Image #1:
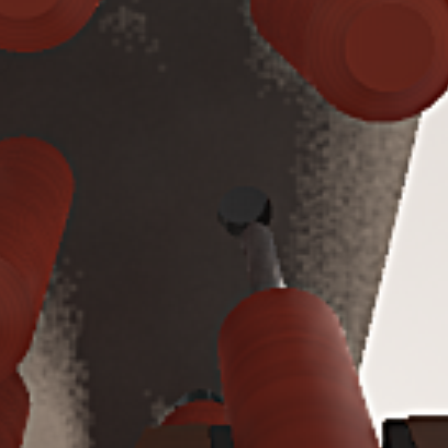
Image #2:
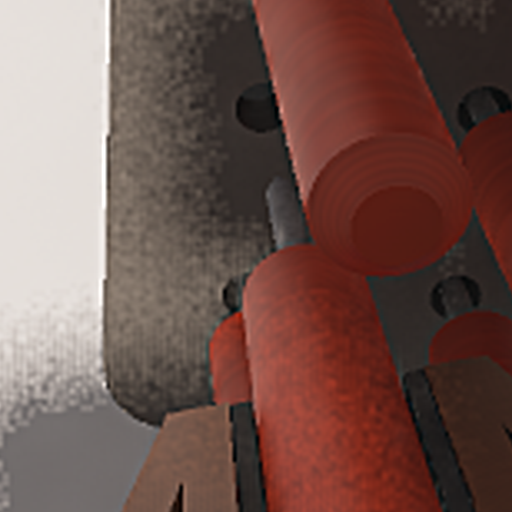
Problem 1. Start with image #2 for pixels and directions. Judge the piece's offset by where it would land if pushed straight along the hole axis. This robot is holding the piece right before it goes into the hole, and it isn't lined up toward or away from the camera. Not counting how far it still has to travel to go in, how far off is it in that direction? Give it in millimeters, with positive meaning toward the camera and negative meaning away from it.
-1 mm

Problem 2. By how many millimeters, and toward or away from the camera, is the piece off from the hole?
1 mm away from the camera.

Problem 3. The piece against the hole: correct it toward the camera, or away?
toward the camera

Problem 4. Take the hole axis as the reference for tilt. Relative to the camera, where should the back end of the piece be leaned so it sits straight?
Away from the camera

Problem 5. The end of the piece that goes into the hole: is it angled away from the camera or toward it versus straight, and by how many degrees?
Away from the camera, 9°
